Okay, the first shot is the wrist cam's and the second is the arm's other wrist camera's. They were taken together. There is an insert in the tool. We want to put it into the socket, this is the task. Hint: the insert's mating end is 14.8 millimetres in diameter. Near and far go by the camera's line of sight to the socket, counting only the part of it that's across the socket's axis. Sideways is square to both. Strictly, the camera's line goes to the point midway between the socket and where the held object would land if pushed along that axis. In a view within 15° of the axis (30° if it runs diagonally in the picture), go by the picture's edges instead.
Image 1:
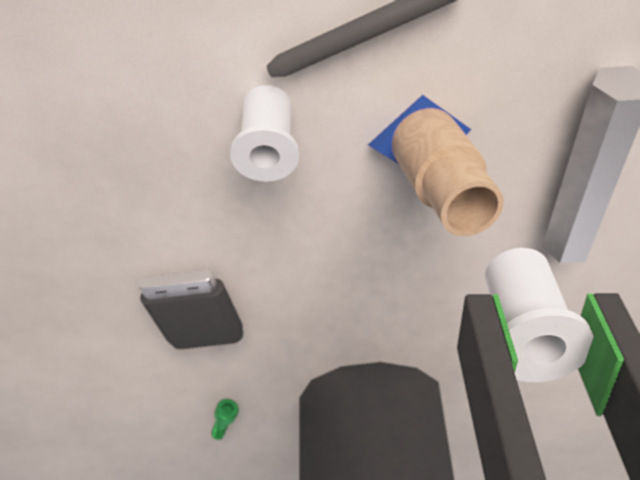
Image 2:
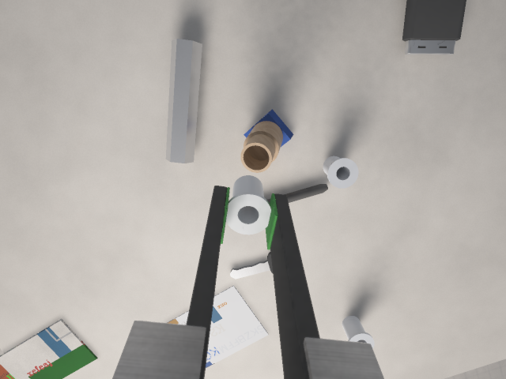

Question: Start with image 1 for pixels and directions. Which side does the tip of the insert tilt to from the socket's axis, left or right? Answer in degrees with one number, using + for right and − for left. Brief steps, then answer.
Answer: Tip at (516, 272)
20 mm back along its center line: (538, 334)
If it were straight, that would be at (557, 331)
The difference has a component of 16.8 px left
At about 4.83 px/mm, that's 16.8 / 4.83 = 3.5 mm
Its tail end leans asin(3.5 / 20) = 10° that way, so its tip points right
Answer: 10
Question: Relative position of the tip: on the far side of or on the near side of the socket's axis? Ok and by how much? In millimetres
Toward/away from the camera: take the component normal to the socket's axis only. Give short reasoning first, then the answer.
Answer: Image 1: tip at (516, 272), socket at (472, 209)
Image 2: tip at (248, 189), socket at (256, 158)
Let g be the gap along the axis, d the offset away from image 1's camera, and s the offset to the right in image 1
s ≈ 0.1 mm
In image 1 it looks 18.1 mm out along the axis: 0.66 g + 0.75 d = 18.1
In image 2 it looks 15.3 mm out along the axis: 0.38 g - 0.6 d + 0.7 s = 15.3
Solving: g = 32.7 mm, d = -4.7 mm
Answer: 4.7 mm to the near side
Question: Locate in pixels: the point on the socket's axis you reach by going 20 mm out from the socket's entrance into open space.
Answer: (502, 252)
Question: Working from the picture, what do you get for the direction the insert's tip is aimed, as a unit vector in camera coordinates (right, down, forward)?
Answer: [0.01, -0.61, 0.79]
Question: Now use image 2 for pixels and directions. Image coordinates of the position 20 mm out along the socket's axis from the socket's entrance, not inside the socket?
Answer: (249, 171)
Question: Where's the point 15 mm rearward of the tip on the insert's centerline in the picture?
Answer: (248, 204)
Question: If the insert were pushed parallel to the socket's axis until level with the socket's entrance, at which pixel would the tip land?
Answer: (259, 165)
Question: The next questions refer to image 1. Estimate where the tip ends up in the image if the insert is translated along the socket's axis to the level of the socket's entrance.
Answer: (465, 199)
